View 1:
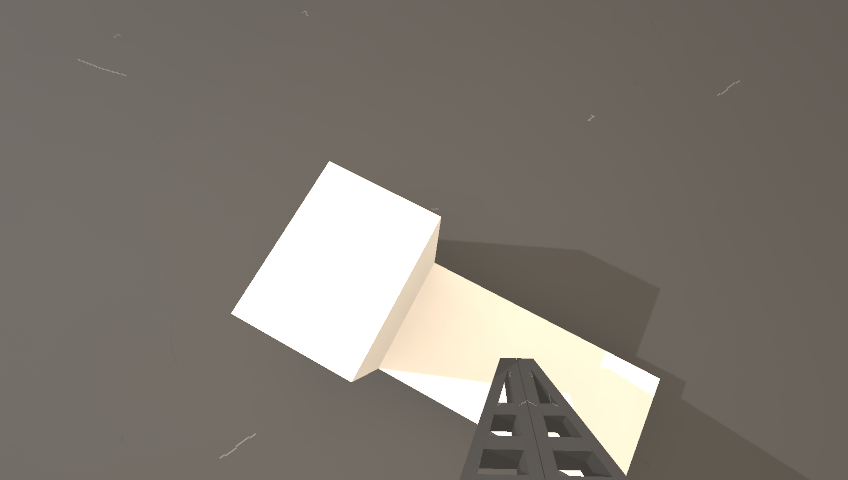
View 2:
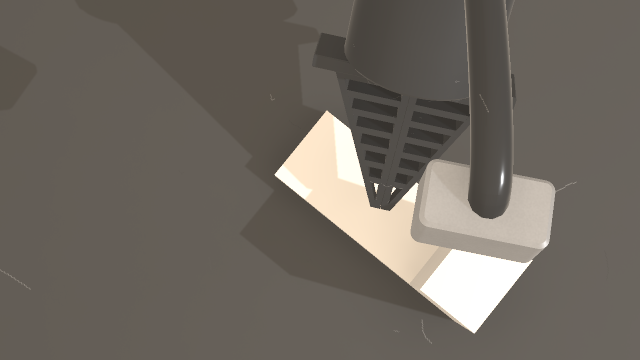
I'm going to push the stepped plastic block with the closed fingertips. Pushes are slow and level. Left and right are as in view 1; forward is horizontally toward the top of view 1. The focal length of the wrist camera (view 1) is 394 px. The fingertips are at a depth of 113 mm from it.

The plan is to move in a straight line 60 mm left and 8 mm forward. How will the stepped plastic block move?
It slides, and turns clockwise by about 20° (seen from above).
